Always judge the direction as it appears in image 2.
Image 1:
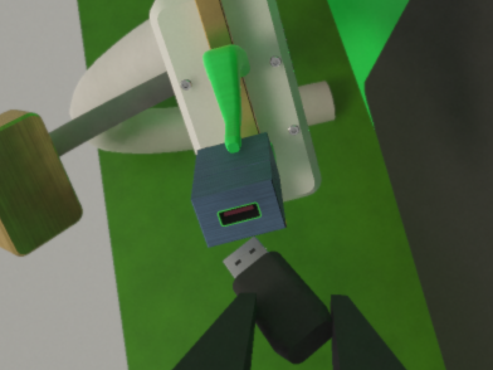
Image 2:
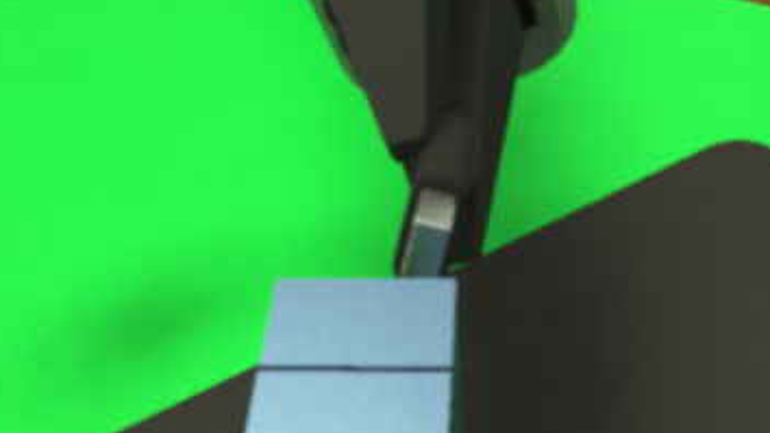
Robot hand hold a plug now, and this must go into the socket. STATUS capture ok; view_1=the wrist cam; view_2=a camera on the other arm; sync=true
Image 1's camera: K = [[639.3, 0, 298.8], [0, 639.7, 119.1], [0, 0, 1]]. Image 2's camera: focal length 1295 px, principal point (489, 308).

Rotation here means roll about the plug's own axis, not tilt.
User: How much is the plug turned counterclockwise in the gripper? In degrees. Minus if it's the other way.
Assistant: -32

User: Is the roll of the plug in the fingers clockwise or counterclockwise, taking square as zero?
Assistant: clockwise
